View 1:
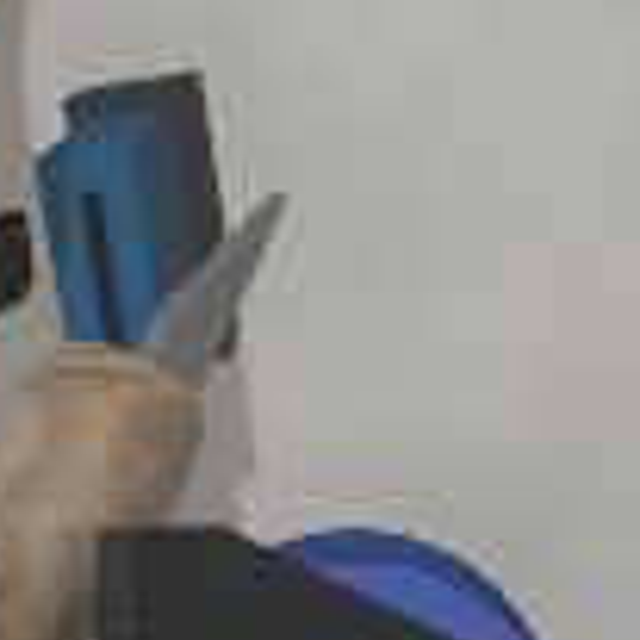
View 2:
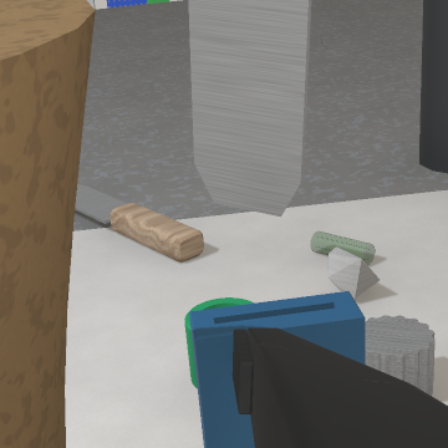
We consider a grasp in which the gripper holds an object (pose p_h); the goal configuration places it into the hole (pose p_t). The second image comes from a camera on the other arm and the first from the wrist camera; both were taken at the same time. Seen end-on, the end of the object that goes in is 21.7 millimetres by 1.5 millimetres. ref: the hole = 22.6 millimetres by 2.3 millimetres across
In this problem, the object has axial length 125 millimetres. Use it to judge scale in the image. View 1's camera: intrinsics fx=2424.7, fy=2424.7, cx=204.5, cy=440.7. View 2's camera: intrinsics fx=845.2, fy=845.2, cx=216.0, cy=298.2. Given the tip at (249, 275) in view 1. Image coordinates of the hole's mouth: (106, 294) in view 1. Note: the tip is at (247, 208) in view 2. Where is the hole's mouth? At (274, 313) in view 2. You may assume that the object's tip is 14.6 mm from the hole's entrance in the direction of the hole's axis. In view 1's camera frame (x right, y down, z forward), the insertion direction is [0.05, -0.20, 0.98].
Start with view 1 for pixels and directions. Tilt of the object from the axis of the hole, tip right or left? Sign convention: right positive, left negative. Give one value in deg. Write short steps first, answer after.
Tip at (249, 275)
50 mm back along its center line: (146, 399)
If it were straight, that would be at (227, 359)
The difference has a component of 81.8 px left
At about 12.39 px/mm, that's 81.8 / 12.39 = 6.6 mm
Its back end leans asin(6.6 / 50) = 8° that way, so its tip points right
=> 8
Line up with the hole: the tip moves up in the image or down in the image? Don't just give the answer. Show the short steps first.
Tip at (249, 275), hole at (106, 294)
Gap along the axis ≈ 14.6 mm
Pushed straight in, it lands at (254, 257)
Its miss has a component of 38.3 px up in the image
Scale that way ≈ 9.31 px/mm
Offset = 38.3 / 9.31 = 4.1 mm
=> Down
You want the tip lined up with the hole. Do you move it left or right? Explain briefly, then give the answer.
Tip at (249, 275), hole at (106, 294)
Gap along the axis ≈ 14.6 mm
Pushed straight in, it lands at (254, 257)
Its miss has a component of 147.5 px right
Scale that way ≈ 9.36 px/mm
Offset = 147.5 / 9.36 = 15.8 mm
=> Left
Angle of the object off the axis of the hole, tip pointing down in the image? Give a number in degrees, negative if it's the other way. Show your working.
Tip at (249, 275)
50 mm back along its center line: (146, 399)
If it were straight, that would be at (227, 359)
The difference has a component of 42.0 px down in the image
At about 12.22 px/mm, that's 42.0 / 12.22 = 3.4 mm
Its back end leans asin(3.4 / 50) = 4° that way, so its tip points up in the image
=> -4
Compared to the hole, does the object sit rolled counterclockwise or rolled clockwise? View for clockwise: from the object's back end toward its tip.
Clockwise
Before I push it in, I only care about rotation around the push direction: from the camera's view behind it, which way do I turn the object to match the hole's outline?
Counterclockwise
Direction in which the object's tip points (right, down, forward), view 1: [0.18, -0.27, 0.95]
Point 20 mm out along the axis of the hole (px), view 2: (269, 211)
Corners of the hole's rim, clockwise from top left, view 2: (213, 318), (333, 302), (336, 307), (214, 323)
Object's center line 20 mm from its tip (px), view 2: (247, 110)
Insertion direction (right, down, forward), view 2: [0.08, 0.89, 0.45]
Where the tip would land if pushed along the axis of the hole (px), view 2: (252, 277)
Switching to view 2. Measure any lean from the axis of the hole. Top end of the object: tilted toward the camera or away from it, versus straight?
Toward
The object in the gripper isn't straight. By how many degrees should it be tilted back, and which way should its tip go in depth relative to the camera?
8°, tip toward the camera
